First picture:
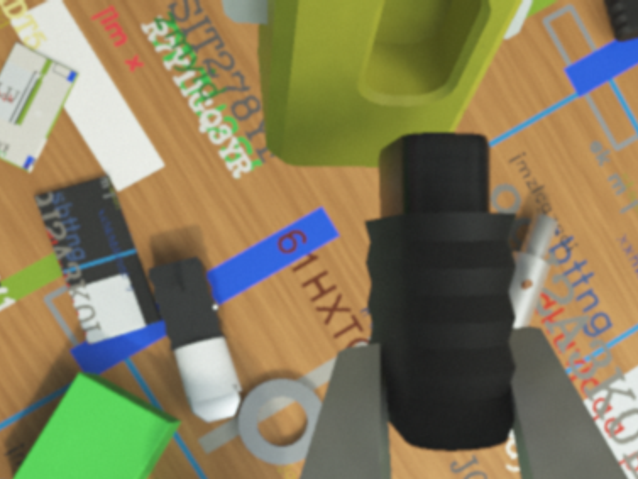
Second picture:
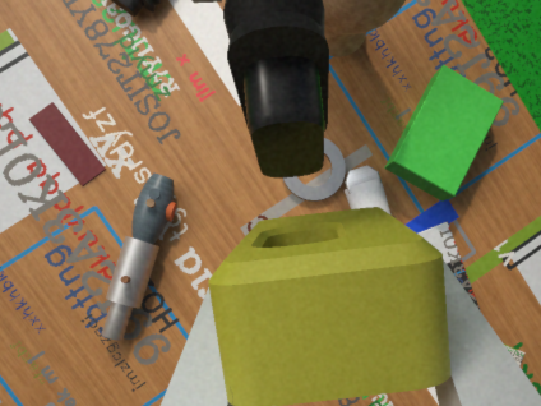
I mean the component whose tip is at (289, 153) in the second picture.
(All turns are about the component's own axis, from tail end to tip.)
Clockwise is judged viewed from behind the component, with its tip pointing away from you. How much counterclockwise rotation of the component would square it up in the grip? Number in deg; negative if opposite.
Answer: 13.0
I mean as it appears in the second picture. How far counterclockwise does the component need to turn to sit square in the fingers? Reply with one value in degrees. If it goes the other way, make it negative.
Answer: -13.0
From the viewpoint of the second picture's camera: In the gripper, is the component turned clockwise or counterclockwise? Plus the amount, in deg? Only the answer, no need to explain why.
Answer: counterclockwise, 13.0 degrees
